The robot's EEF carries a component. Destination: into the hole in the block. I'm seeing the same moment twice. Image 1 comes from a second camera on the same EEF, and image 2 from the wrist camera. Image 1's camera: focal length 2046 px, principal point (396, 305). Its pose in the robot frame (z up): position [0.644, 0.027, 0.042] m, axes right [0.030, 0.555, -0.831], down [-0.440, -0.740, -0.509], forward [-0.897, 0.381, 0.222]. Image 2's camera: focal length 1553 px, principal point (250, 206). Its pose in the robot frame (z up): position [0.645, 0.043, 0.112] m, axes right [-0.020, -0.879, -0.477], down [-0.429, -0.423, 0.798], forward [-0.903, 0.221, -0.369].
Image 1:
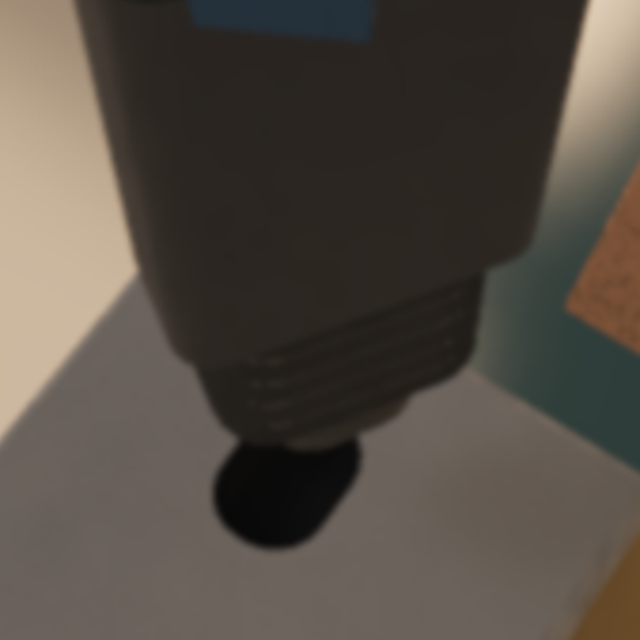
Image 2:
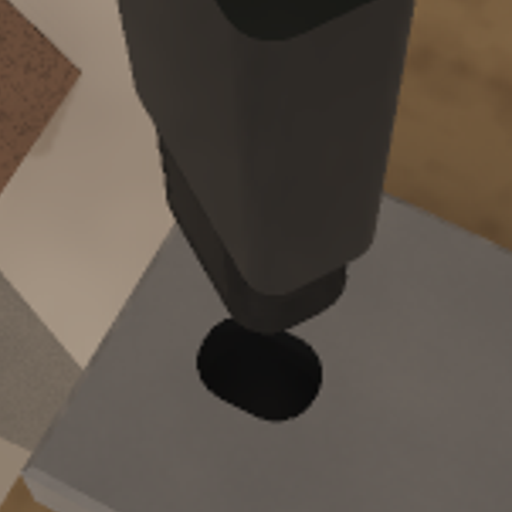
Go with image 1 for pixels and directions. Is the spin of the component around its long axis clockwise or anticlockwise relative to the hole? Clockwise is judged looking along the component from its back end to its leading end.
Clockwise
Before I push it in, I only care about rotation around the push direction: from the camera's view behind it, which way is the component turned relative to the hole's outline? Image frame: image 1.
Clockwise
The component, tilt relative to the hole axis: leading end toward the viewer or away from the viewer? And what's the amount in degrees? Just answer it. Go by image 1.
0 degrees
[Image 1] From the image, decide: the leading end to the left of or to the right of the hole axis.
Right
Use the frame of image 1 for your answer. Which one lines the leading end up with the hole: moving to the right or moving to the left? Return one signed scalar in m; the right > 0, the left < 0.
-0.0031
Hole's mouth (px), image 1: (287, 474)
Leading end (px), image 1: (334, 394)
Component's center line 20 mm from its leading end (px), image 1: (335, 241)
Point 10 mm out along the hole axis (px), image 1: (284, 415)
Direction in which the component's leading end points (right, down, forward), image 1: [-0.03, 0.44, 0.90]
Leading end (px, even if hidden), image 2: (257, 272)
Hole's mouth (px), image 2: (259, 367)
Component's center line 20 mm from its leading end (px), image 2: (252, 158)
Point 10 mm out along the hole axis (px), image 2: (257, 326)
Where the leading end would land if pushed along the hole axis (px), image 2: (259, 334)
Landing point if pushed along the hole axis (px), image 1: (333, 478)
